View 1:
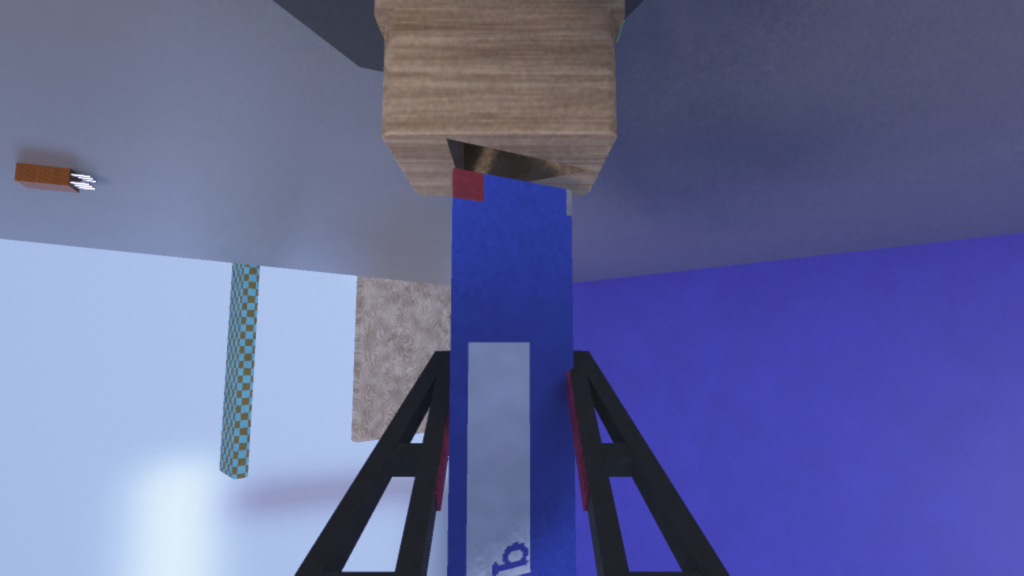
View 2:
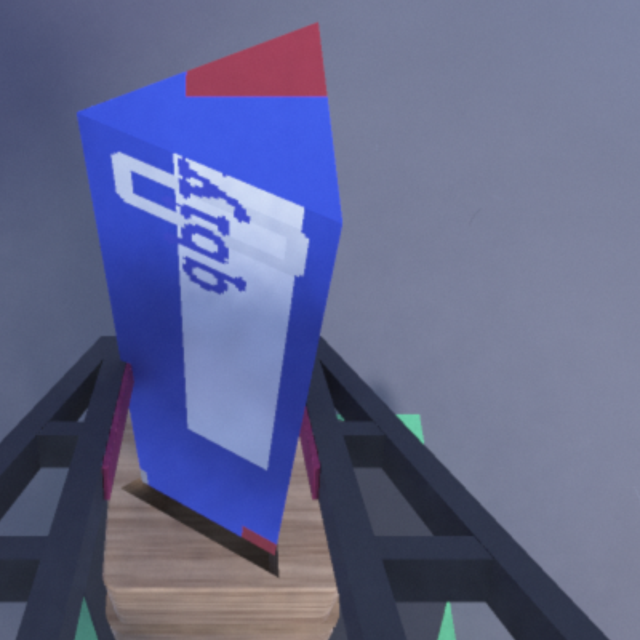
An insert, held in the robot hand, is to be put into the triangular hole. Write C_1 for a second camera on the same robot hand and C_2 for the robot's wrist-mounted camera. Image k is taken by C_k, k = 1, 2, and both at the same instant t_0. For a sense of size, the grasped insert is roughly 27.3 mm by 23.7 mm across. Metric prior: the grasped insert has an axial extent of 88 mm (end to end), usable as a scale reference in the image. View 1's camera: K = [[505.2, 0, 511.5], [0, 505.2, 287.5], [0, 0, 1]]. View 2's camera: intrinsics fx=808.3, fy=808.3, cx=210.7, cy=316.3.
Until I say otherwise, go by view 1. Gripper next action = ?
It's lined up and straight, so guide it straight in.
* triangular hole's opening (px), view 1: [501, 170]
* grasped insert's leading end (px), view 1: [497, 190]
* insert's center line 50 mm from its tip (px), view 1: [496, 430]
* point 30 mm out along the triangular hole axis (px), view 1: [501, 309]
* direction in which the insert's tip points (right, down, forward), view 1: [0.00, -0.99, 0.11]
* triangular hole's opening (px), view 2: [223, 488]
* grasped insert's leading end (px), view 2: [228, 481]
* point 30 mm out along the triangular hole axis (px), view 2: [225, 414]
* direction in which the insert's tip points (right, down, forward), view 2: [0.00, 0.56, 0.83]
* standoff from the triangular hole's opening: 5 mm
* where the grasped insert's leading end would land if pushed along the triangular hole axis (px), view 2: [227, 490]
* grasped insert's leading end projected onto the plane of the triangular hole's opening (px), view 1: [497, 169]
